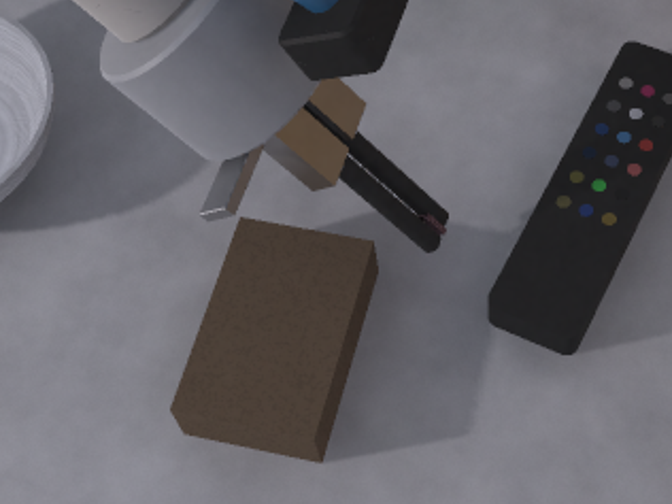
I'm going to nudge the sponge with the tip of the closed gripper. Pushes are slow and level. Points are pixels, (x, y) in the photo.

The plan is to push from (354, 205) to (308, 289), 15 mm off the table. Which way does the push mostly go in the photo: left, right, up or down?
down

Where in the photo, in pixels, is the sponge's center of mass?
(279, 336)

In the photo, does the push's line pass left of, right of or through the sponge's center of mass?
Through it

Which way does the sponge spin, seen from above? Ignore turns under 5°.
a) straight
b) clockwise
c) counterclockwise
a
